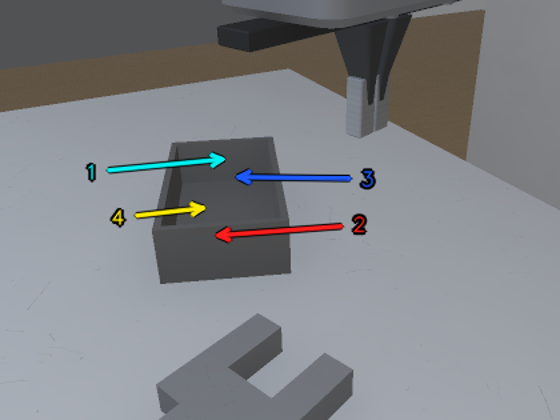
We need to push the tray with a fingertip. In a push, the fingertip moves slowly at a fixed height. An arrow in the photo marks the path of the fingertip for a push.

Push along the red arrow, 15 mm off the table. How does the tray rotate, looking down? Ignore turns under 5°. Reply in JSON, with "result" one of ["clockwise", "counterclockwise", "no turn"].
{"result": "clockwise"}

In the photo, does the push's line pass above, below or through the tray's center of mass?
Below it

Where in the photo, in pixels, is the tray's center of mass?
[224, 206]

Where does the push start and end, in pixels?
From [340, 226] to [218, 235]
